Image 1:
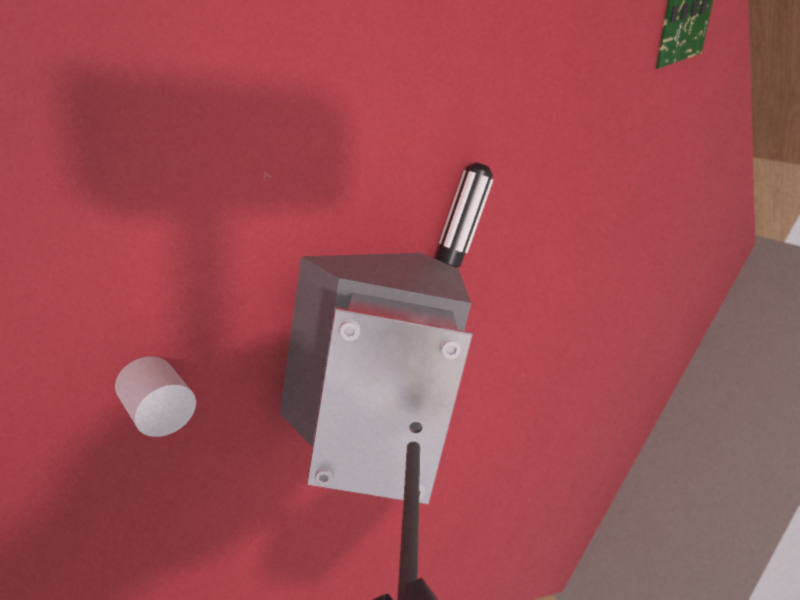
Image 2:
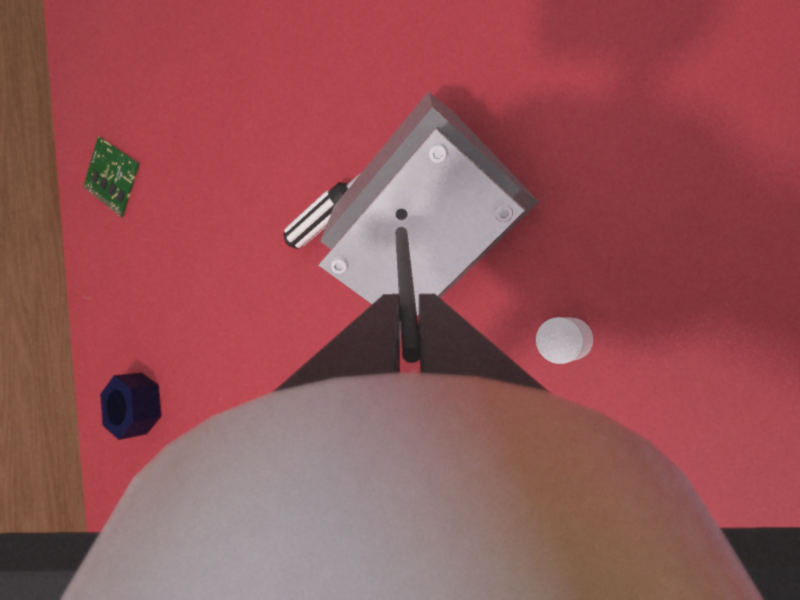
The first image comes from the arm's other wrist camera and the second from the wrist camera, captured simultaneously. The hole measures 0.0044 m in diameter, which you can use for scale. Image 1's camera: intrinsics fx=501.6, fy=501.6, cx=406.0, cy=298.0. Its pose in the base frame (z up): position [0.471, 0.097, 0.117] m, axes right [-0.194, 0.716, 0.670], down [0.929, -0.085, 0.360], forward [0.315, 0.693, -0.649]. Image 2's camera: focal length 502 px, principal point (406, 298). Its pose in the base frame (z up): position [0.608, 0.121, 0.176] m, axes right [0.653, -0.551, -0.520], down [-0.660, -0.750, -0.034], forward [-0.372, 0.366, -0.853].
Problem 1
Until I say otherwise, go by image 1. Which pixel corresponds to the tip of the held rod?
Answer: (413, 446)
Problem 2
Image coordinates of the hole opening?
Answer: (415, 427)
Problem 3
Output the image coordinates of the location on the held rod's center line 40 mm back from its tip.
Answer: (409, 556)
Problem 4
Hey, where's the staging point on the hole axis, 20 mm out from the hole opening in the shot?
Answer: (417, 467)
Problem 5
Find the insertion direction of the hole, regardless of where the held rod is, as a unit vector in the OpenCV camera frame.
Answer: [0.00, -0.32, 0.95]
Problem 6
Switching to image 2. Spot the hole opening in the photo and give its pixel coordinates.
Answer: (401, 214)
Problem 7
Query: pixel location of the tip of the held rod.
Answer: (401, 232)
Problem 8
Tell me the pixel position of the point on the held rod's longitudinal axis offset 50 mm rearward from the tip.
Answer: (407, 308)
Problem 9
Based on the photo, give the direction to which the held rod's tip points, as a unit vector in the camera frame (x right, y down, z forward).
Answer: [-0.04, -0.49, 0.87]
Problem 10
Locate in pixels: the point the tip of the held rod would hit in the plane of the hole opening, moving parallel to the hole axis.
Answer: (401, 219)
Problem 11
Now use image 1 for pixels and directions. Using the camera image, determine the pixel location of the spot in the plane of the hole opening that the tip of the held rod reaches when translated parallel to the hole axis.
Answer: (413, 423)
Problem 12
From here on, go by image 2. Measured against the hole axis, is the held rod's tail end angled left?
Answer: no
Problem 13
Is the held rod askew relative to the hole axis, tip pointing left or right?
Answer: left
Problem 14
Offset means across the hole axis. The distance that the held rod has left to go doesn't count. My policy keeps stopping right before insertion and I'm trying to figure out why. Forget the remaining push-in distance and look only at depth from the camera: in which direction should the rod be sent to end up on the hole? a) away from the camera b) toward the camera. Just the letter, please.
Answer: b
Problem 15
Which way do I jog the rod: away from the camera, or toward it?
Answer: toward
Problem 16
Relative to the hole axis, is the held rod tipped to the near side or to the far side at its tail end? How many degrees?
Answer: near side, 0.2°
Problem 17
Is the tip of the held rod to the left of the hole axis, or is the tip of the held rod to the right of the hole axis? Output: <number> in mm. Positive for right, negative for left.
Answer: +0.1
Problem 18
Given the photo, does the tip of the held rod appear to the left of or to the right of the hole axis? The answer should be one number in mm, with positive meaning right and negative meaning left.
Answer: +0.1
